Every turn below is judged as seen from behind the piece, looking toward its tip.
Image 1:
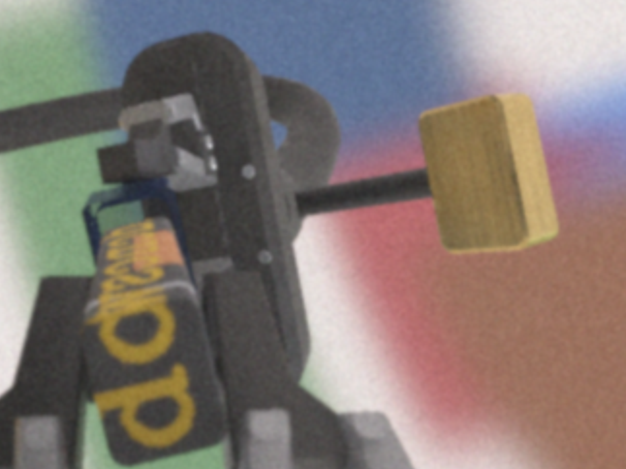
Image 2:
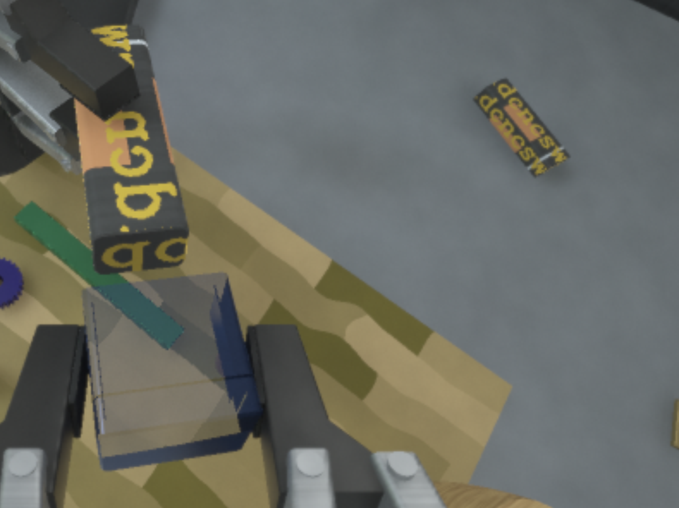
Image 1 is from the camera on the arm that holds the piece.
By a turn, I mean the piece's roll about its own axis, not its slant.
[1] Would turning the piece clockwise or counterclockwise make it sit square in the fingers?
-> clockwise
